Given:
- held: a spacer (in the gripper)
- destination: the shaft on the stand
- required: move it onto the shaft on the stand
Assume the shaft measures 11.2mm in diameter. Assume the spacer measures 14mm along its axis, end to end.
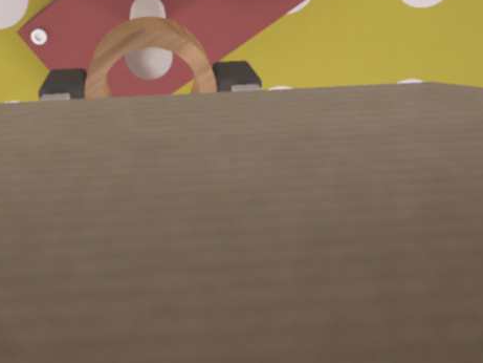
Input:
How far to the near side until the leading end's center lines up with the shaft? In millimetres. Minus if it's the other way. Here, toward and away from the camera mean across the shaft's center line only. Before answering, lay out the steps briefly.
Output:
Leading end at (150, 76), shaft at (148, 56)
Gap along the axis ≈ 2.1 mm
Pushed straight on, it lands at (150, 73)
Its miss has a component of 16.8 px to the far side
Scale that way ≈ 4.09 px/mm
Offset = 16.8 / 4.09 = 4.1 mm
So: 4.1

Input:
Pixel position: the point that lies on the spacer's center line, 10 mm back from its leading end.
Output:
(150, 89)

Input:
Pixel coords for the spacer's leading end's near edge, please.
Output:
(148, 16)

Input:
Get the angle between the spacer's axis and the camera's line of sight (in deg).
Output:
17

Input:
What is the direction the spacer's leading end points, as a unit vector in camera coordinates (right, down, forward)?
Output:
[-0.05, -0.43, 0.90]
